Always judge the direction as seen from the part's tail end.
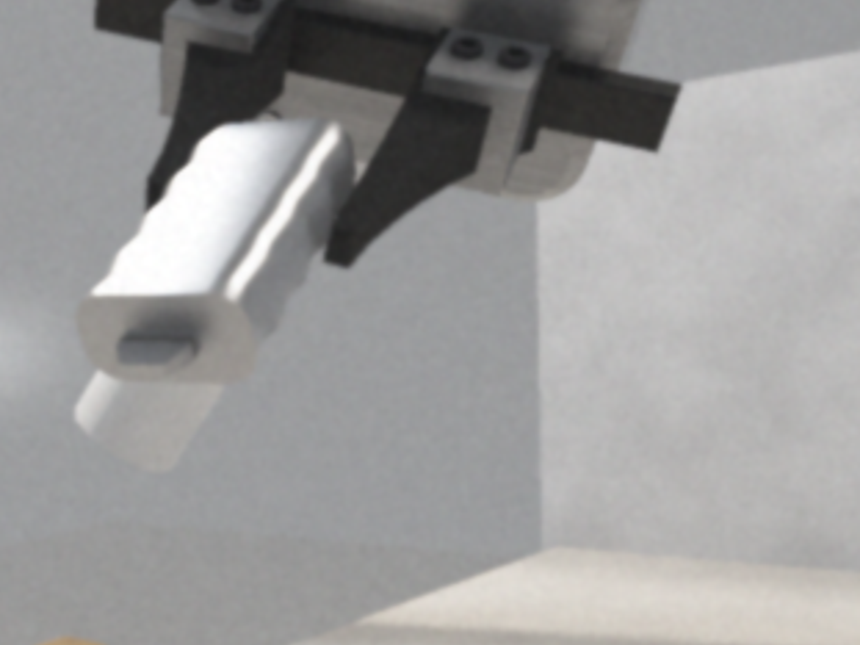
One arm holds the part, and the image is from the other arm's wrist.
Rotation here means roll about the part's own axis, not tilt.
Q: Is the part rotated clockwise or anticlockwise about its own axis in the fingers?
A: clockwise

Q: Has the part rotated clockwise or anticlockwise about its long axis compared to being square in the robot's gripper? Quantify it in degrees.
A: clockwise, 17°
